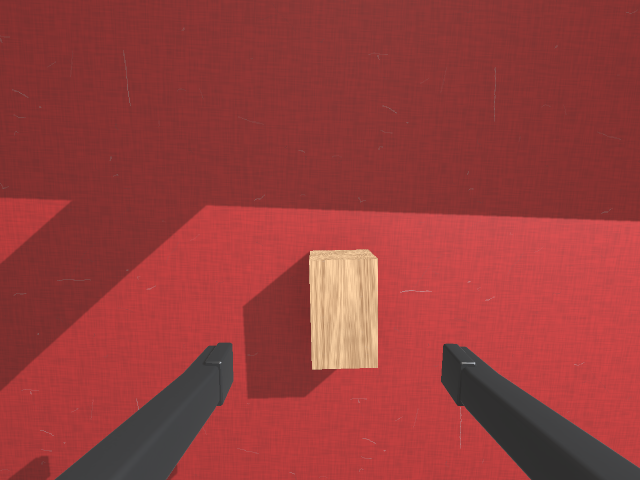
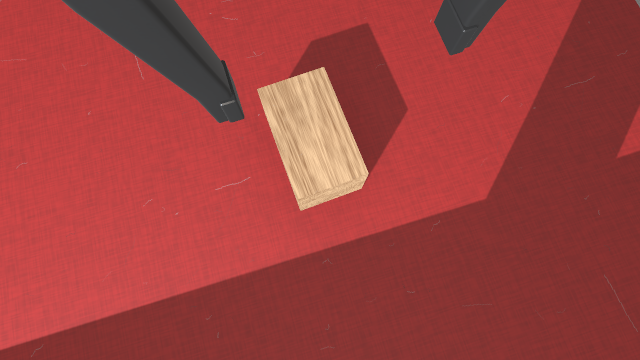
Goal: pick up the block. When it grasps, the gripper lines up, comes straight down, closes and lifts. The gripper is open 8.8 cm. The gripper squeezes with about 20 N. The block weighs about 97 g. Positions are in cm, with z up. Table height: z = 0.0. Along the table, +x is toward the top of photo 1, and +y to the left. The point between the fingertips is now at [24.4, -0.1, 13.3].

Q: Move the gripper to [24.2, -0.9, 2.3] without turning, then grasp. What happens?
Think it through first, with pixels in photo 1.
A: Open fingertips: [281, 291] and [396, 292]
Their height above the table: 2.3 cm
Way in: clear.
The fingers overlap it by 1.9 cm from their tips.
Width at the pads: 4.8 cm
Once gripped, the pads press on it head-on.
Weight: about 97 g
Center of mass: [341, 305], 1.2 cm horizontally from the middle of where it's gripped
The pads can hold that.
Answer: It's held firmly, and lifts cleanly.

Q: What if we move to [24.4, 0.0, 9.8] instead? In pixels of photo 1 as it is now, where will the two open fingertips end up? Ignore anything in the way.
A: [247, 328] and [413, 329]

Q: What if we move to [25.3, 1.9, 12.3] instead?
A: [193, 332] and [390, 333]
